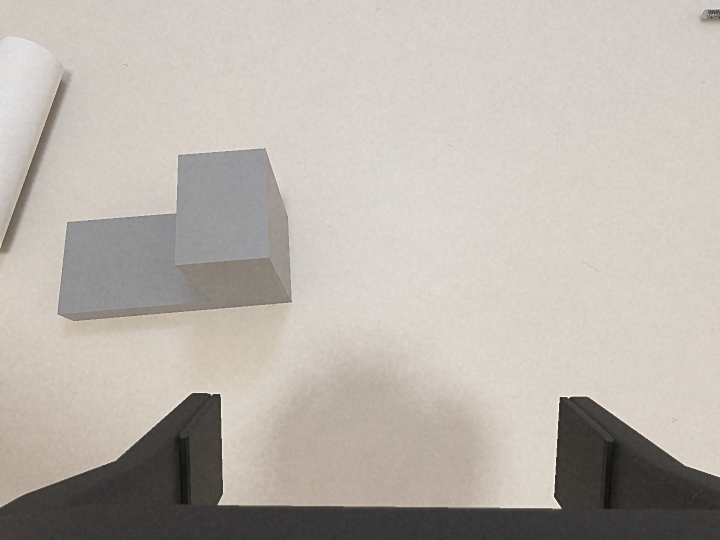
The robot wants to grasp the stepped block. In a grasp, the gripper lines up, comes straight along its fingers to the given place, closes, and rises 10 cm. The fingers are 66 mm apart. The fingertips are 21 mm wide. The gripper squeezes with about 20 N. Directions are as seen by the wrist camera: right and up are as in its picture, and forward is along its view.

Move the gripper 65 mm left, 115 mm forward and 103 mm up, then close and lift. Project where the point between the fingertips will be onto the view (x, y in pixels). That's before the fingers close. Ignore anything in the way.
(221, 111)

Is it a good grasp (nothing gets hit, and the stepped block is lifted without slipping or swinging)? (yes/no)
no

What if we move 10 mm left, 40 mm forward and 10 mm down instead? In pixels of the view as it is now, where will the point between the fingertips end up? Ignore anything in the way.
(345, 429)

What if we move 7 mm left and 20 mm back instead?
(351, 491)

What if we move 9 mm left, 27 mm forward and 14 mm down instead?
(346, 464)

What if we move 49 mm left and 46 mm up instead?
(143, 214)

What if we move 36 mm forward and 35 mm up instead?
(381, 270)

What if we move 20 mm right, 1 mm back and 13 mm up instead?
(493, 382)

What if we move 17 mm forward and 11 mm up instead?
(384, 374)

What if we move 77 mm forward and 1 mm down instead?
(376, 372)
